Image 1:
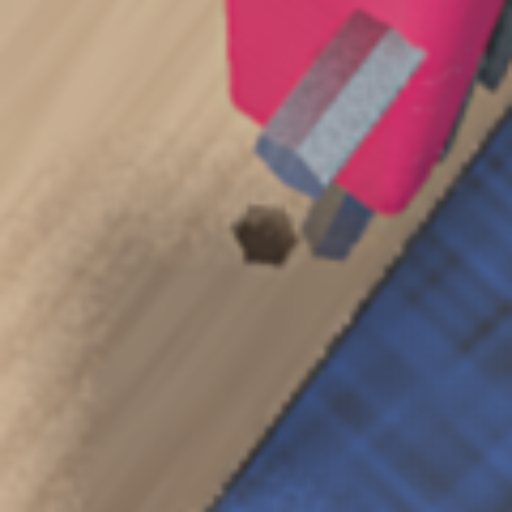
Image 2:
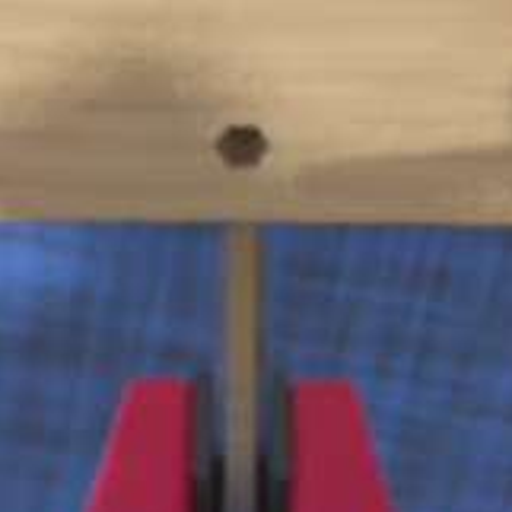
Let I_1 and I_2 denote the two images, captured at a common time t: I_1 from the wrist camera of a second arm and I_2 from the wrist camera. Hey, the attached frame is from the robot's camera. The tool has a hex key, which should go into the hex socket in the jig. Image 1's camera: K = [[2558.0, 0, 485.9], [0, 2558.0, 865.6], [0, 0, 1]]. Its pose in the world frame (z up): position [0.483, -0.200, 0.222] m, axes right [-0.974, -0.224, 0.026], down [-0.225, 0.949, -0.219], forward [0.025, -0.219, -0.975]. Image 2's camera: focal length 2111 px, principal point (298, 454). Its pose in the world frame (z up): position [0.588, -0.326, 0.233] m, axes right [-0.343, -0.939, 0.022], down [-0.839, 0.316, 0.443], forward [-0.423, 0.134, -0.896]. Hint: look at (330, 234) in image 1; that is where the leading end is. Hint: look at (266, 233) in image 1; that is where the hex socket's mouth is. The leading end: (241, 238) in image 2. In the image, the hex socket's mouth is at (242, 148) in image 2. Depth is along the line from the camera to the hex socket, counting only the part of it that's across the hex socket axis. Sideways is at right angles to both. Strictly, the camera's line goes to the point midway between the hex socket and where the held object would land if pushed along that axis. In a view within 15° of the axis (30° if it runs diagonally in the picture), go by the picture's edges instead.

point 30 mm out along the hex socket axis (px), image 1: (321, 111)
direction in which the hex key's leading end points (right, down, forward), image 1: [-0.23, 0.08, 0.97]
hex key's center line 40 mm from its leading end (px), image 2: (239, 484)
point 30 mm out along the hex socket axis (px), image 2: (241, 311)
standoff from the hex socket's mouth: 9.9 mm
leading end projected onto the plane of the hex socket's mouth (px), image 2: (242, 187)
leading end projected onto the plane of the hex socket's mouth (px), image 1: (311, 269)
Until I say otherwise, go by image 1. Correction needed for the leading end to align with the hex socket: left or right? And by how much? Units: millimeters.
left, 5.0 mm
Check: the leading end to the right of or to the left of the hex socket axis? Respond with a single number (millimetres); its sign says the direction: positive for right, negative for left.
+5.0
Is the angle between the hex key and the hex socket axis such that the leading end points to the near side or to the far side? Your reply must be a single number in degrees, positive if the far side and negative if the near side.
0
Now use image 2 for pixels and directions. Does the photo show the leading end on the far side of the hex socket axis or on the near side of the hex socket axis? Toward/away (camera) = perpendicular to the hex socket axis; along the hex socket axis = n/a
far side
